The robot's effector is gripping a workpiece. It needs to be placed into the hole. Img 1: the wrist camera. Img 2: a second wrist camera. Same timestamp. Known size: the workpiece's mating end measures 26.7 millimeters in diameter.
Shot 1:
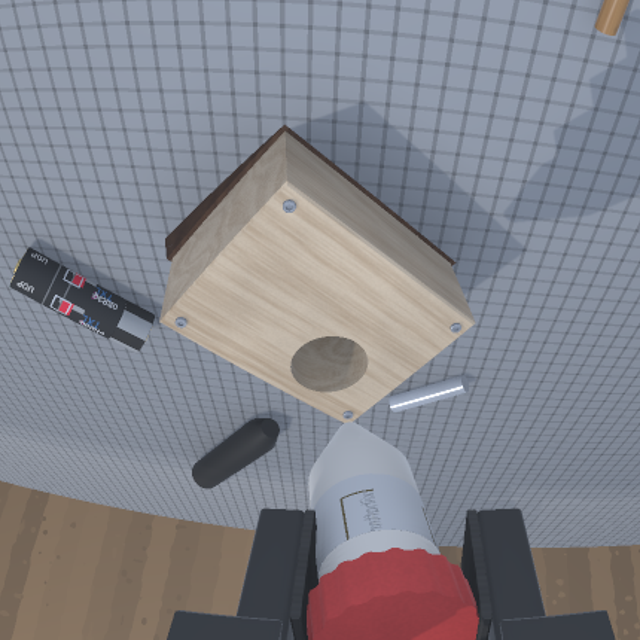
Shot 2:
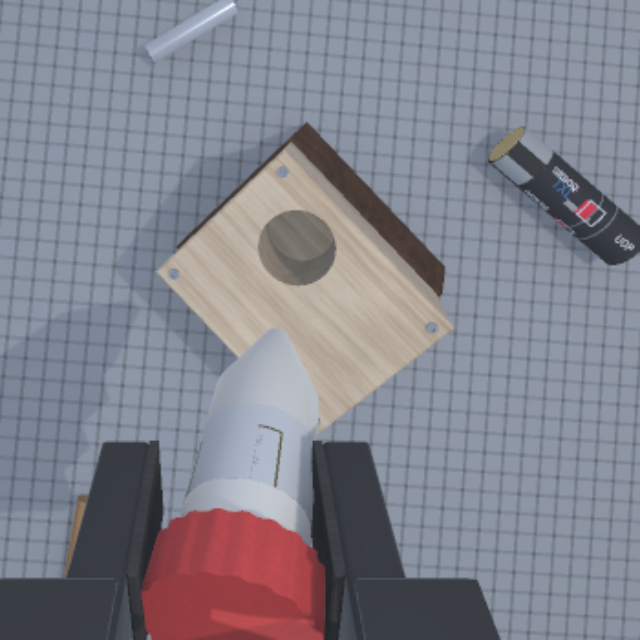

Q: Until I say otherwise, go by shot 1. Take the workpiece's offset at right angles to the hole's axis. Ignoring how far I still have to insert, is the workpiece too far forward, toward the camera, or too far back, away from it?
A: It's too far forward.

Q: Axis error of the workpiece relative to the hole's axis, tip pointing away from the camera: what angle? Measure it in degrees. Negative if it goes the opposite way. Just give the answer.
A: +17

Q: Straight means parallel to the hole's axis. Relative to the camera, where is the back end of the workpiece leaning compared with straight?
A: Toward the camera
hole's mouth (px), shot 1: [329, 365]
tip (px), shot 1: [349, 431]
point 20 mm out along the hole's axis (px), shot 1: [335, 406]
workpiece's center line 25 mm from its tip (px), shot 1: [360, 483]
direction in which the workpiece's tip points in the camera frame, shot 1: [-0.17, -0.31, 0.94]
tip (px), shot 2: [276, 337]
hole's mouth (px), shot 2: [296, 248]
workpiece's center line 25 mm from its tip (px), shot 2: [265, 401]
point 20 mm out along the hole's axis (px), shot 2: [292, 263]
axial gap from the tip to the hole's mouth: 44.1 mm
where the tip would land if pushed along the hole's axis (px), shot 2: [288, 289]
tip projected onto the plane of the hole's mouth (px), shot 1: [334, 332]

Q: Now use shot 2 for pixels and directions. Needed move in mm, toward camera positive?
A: 15.8 mm

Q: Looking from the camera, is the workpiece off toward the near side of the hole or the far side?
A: Far side
